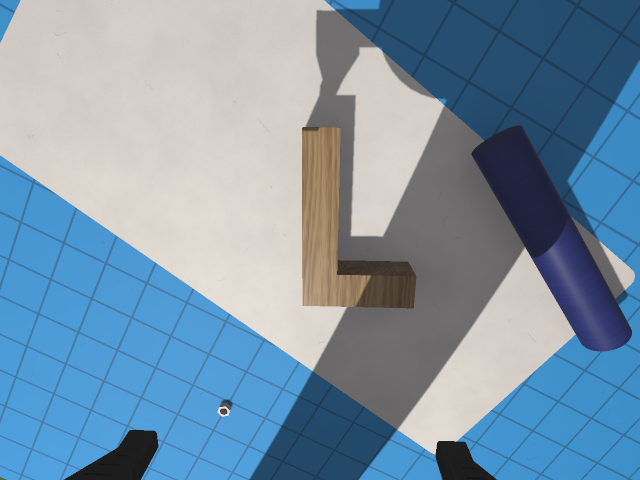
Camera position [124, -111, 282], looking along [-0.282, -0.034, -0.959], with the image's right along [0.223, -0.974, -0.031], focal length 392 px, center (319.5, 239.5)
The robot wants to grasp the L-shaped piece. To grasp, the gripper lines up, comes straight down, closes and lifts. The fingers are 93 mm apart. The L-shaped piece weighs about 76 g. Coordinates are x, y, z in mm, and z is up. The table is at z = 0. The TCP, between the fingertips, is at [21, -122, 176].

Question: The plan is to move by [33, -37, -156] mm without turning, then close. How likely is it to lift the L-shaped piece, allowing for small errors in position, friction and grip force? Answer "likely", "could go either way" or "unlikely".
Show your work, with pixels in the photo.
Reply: Open fingertips: [310, 240] and [445, 243]
Their height above the table: 20 mm
Way in: a finger hits the L-shaped piece at [308, 249].
Answer: unlikely

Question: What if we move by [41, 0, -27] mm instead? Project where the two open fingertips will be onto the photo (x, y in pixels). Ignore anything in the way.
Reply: [200, 297] and [451, 303]
